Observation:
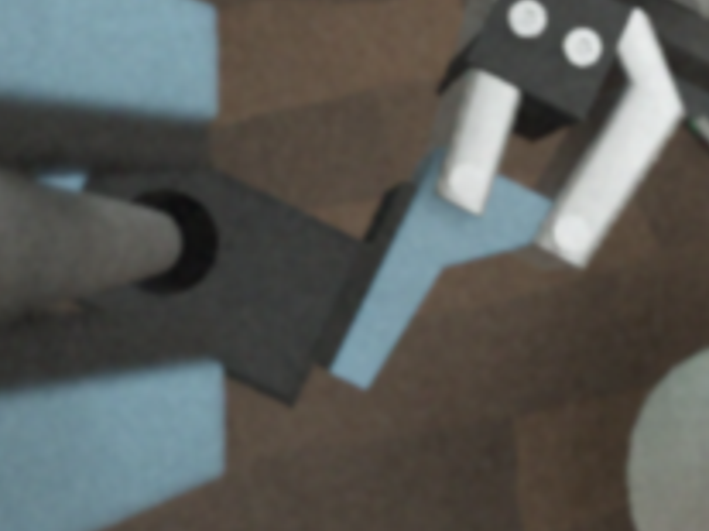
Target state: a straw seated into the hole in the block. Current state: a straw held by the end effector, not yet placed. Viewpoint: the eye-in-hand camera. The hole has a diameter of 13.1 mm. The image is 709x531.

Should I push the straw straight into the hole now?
Yes. It's lined up and straight, so slide it straight in.
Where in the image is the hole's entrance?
[164, 242]
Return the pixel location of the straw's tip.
[147, 242]
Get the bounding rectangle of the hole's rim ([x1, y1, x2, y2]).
[110, 188, 218, 295]
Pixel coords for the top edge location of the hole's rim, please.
[164, 188]
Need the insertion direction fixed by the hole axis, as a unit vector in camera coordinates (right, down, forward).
[-0.11, 0.00, 0.99]
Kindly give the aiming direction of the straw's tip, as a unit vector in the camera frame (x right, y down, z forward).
[-0.11, 0.00, 0.99]
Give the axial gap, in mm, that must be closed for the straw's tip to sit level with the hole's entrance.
Can't tell exactly when looking along the axis: probably 14 to 30 mm. A side view would settle it.
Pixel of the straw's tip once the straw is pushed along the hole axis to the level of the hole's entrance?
[164, 242]
